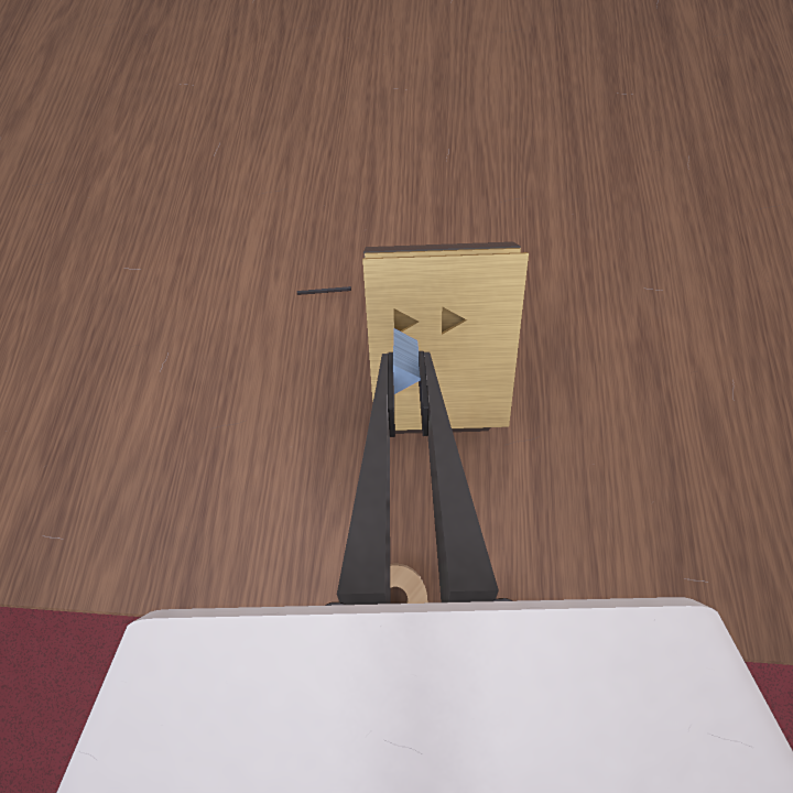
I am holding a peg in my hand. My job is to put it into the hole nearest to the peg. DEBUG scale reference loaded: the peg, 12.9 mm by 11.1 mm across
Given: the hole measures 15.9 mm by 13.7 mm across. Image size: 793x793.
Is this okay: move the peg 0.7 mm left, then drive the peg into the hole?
No. That move goes the wrong way. Shift the peg 0.7 mm right. Then push it straight in.
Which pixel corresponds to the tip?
[401, 340]
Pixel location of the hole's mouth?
[402, 322]
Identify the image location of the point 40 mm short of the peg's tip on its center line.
[403, 377]
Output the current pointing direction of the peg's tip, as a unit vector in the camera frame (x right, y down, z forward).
[0.00, -0.48, 0.88]
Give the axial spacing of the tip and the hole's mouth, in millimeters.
27.2 mm
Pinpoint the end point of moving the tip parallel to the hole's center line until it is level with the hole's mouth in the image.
[401, 322]
